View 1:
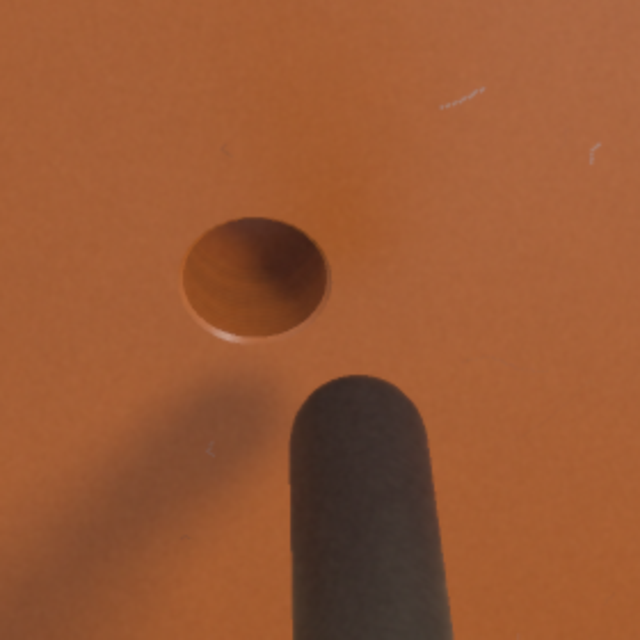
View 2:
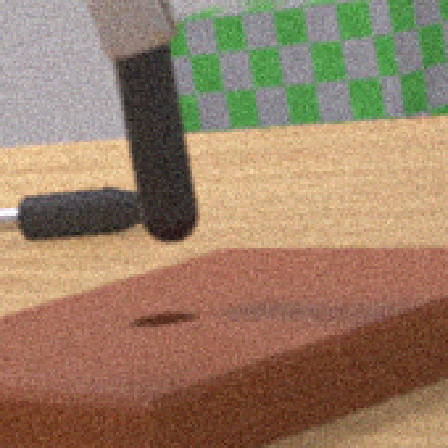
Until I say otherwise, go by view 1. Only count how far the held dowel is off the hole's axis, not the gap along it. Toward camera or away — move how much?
2.7 mm toward the camera.
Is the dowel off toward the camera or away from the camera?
away from the camera
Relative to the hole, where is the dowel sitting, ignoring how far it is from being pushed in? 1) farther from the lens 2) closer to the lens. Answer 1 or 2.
1
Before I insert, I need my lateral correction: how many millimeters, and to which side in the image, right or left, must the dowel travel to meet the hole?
6.6 mm, left
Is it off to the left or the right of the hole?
right
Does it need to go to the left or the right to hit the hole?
left
